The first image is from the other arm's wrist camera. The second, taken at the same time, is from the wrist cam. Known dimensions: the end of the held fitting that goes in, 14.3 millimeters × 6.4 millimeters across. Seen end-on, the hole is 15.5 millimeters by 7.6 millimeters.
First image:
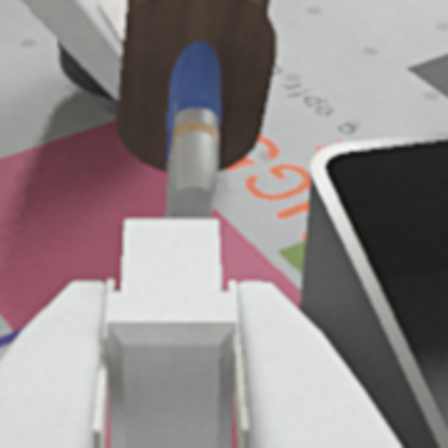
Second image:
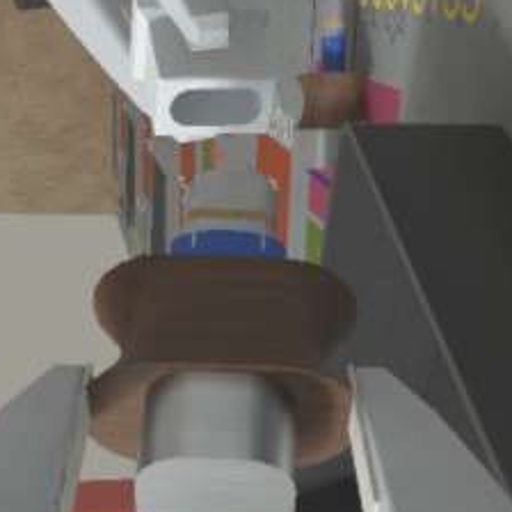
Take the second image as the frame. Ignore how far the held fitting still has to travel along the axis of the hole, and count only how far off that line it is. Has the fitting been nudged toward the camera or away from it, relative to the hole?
Away from it

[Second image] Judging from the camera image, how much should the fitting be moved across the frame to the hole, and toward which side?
0.6 mm toward the right

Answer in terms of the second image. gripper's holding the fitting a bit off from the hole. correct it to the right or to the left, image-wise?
to the right

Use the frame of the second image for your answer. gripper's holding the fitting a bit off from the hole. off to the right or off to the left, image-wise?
to the left

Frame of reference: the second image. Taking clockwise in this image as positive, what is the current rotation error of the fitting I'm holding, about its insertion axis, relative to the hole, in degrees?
-5.5°

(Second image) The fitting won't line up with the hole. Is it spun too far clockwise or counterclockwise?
It's spun 5.5° too far counterclockwise.

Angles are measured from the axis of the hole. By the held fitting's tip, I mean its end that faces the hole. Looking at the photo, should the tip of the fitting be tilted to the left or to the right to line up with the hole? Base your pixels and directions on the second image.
To the left.

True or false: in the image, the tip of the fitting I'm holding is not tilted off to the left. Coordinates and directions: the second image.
True

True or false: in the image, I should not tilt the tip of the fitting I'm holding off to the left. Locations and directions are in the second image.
False
